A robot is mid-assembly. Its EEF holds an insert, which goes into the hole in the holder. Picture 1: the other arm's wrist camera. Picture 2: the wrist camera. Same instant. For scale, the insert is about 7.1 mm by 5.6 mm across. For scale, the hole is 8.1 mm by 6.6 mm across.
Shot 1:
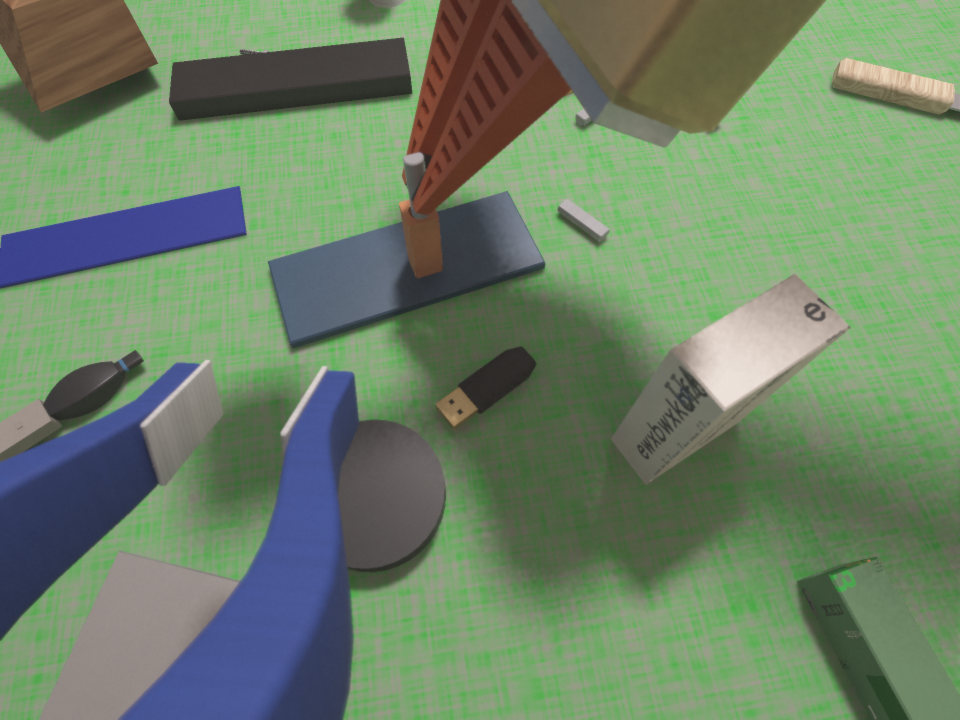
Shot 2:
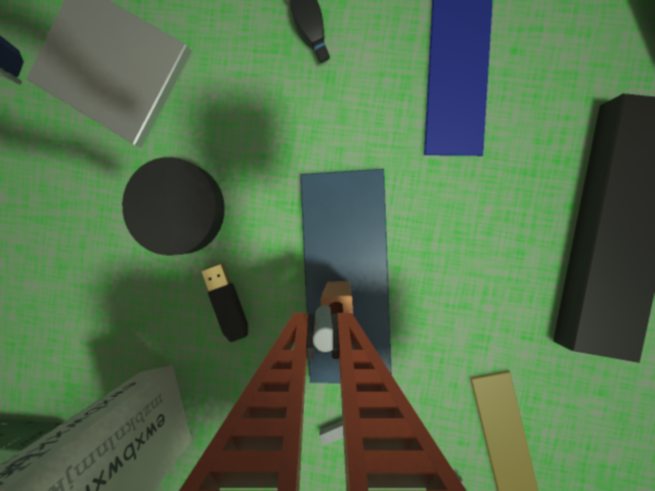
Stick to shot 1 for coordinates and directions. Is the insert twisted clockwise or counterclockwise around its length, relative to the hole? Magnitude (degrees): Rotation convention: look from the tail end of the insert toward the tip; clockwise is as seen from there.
Clockwise, 2.5°
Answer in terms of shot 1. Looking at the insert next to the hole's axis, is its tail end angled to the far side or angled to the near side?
Far side
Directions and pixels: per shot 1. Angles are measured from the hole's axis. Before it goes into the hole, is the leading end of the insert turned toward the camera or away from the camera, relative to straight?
toward
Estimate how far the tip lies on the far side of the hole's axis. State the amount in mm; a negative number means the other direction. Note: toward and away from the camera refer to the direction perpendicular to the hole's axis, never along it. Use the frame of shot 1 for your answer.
-4.5
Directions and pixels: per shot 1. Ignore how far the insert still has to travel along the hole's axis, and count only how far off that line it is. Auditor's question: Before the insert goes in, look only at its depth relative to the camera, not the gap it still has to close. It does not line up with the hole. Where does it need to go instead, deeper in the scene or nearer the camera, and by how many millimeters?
Deeper in the scene, 4.5 mm
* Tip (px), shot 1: (421, 212)
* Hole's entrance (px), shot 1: (418, 210)
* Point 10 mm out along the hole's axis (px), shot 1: (416, 191)
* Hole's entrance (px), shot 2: (336, 311)
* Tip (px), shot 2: (324, 314)
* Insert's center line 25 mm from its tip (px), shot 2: (325, 339)
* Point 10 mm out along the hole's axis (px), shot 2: (336, 319)
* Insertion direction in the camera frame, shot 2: [0.08, -0.03, 1.00]
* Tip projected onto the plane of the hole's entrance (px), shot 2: (325, 311)
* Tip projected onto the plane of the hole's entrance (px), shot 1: (422, 218)
